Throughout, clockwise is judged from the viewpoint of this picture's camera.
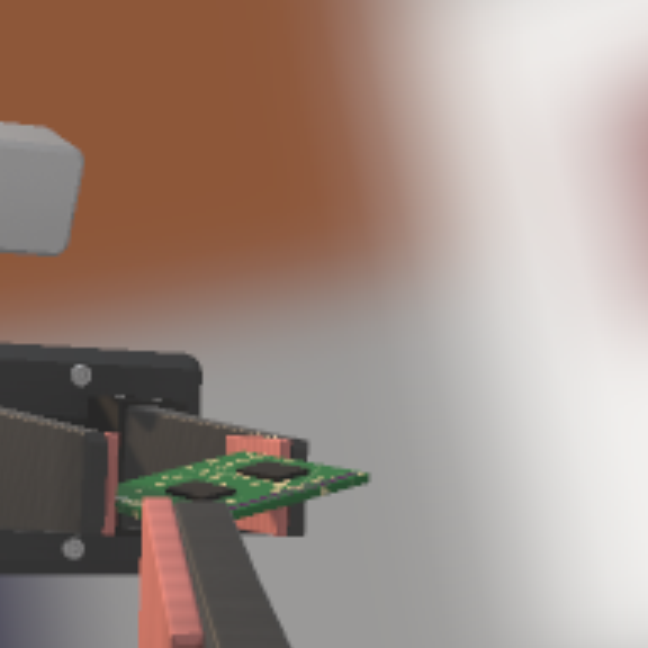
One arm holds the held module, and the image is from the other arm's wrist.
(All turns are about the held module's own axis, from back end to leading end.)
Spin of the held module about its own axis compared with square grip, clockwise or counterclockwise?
Counterclockwise
